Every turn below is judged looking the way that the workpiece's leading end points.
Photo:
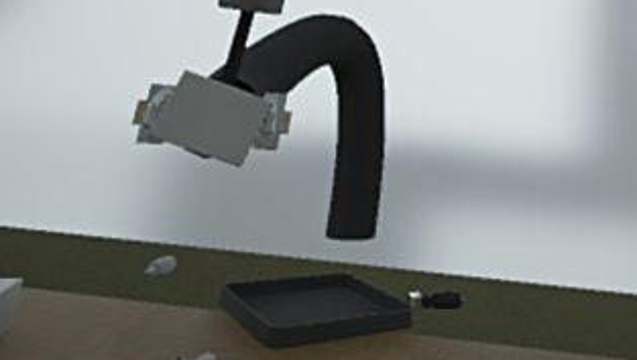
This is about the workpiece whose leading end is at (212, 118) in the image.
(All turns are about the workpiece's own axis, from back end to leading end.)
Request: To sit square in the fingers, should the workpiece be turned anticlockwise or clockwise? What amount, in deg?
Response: 16° clockwise
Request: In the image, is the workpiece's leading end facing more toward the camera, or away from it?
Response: toward
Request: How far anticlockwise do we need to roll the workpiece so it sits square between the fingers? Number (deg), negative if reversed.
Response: -16
